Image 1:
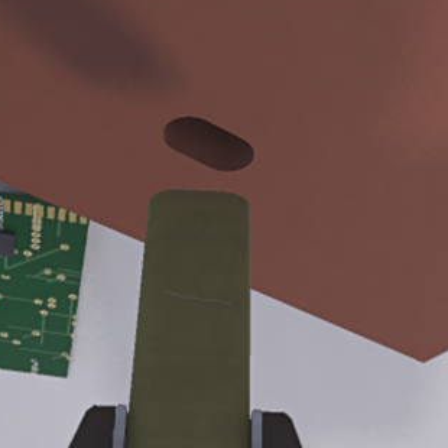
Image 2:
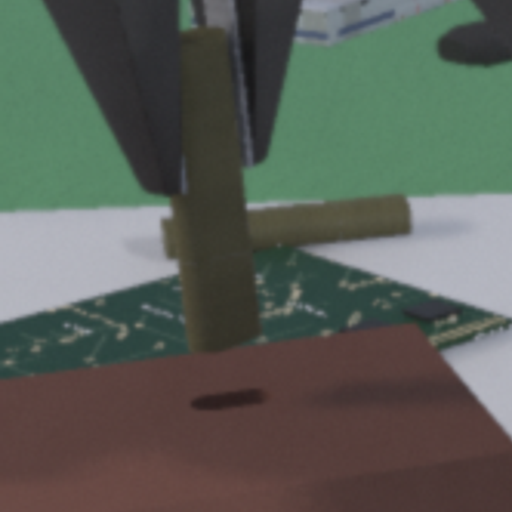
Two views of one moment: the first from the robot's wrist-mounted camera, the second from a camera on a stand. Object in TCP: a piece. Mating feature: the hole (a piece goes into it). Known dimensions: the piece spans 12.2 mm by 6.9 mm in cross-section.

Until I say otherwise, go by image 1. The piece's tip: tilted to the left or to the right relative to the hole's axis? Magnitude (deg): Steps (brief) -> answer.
Tip at (199, 207)
20 mm back along its center line: (191, 366)
If it were straight, that would be at (184, 364)
The difference has a component of 7.0 px to the right
At about 9.69 px/mm, that's 7.0 / 9.69 = 0.7 mm
Its tail end leans asin(0.7 / 20) = 2° that way, so its tip points to the left
So: Left, 2°

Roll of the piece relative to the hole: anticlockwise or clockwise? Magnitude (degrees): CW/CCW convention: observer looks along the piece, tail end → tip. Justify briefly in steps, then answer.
Across its tip, its midline runs from (148, 205) to (250, 210)
Matched to the hole, that would run from (156, 189) to (240, 224)
So it's rolled about 32° anticlockwise
So: Anticlockwise, 32°

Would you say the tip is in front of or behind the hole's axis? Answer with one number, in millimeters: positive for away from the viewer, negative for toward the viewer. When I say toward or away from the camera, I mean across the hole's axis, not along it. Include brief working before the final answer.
Image 1: tip at (199, 207), hole at (208, 144)
Image 2: tip at (225, 340), hole at (231, 399)
Let g be the gap along the axis, d the offset away from image 1's camera, and s the offset to the right in image 1
s ≈ -0.4 mm
In image 1 it looks 7.5 mm out along the axis: 0.76 g + 0.65 d = 7.5
In image 2 it looks -0.2 mm across the axis (right is positive): -0.65 d - 0.76 s = -0.2
Solving: g = 9.2 mm, d = 0.8 mm
So: 0.8
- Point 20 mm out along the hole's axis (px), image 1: (196, 283)
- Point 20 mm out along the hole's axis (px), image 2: (221, 272)
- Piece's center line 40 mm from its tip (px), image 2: (193, 82)
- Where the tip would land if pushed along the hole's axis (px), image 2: (230, 397)
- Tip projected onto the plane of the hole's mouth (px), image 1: (205, 148)
